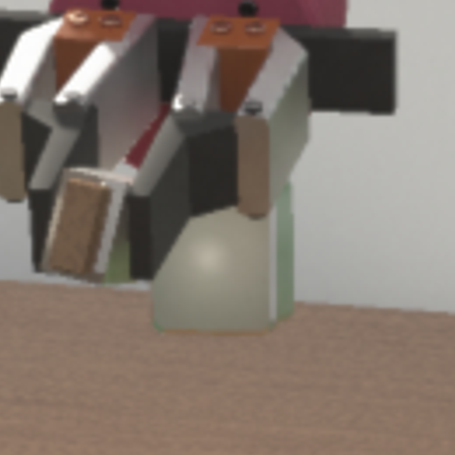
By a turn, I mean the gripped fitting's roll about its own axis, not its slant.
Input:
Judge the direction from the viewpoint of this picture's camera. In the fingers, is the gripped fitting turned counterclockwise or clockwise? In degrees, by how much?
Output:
Clockwise, 10 deg
